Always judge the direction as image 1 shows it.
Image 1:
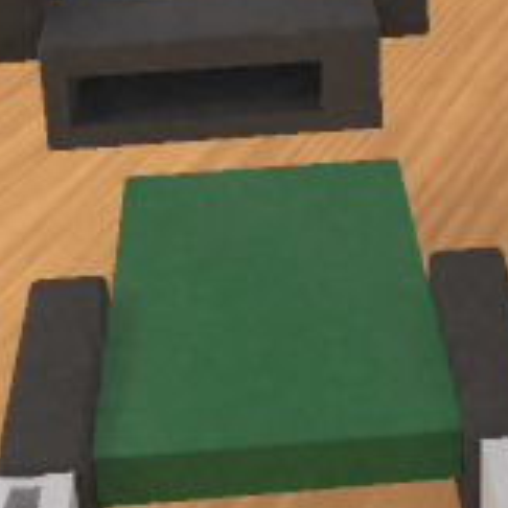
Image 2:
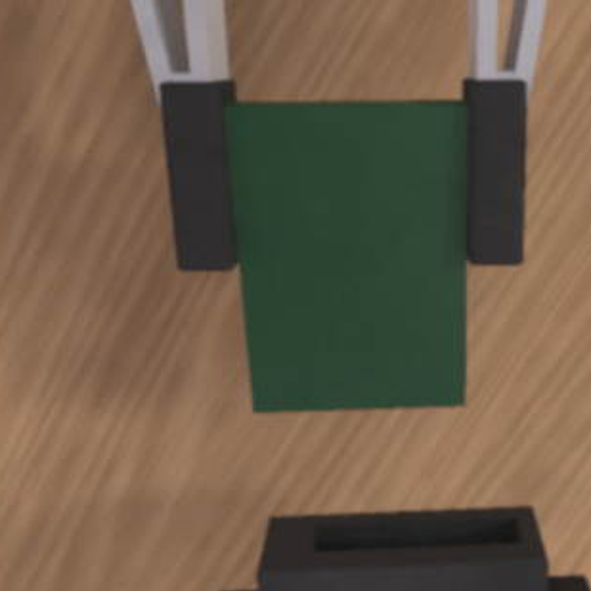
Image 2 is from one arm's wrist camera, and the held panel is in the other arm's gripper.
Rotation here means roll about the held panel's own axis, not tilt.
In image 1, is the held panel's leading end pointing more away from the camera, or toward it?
away
